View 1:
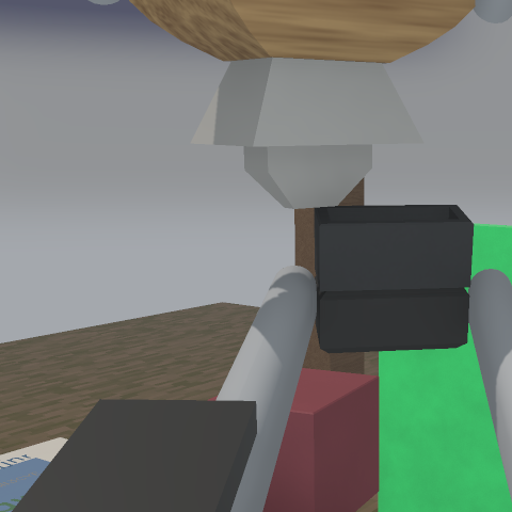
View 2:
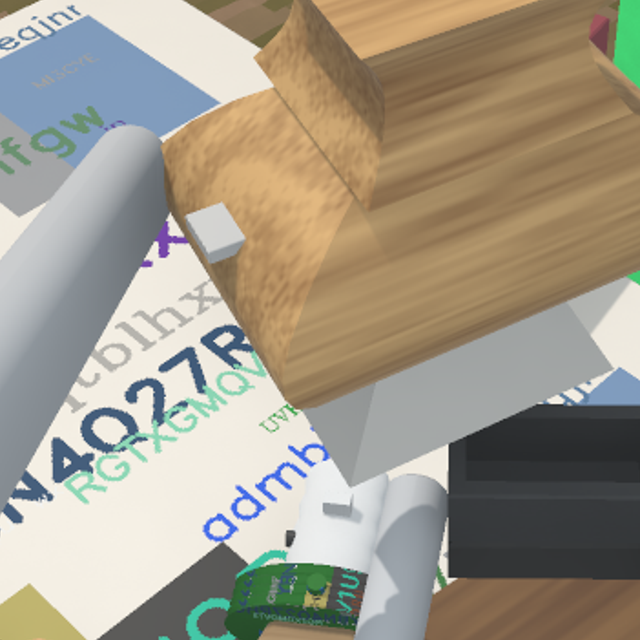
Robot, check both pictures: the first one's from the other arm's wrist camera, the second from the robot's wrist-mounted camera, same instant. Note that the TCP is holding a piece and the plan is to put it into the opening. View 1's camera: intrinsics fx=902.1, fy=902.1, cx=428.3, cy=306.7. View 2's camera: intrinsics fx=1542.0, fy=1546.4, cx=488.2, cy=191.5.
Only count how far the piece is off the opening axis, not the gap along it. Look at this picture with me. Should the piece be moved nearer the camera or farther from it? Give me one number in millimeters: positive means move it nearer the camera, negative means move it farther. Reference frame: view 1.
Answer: +1.7 mm

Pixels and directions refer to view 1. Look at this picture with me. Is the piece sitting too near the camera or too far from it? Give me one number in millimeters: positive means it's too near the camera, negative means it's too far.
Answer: -1.7 mm

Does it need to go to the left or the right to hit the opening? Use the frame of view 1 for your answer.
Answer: right

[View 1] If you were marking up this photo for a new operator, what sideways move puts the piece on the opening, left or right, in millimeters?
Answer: Right, 16.2 mm

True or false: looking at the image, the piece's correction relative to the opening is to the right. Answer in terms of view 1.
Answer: True

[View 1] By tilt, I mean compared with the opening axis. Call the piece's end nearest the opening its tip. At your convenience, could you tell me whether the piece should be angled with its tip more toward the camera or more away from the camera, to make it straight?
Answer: Away

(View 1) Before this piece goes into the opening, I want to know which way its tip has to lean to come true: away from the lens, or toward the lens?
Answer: Away from the lens
